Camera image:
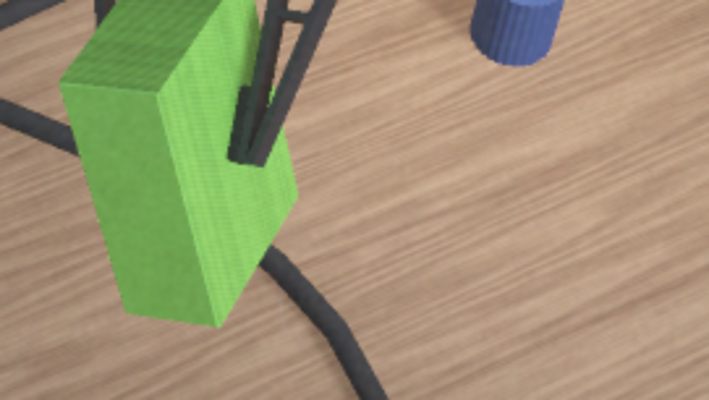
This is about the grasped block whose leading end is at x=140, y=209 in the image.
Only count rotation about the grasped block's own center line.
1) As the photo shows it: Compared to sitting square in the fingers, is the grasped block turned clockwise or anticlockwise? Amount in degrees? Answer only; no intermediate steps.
Anticlockwise, 3 degrees
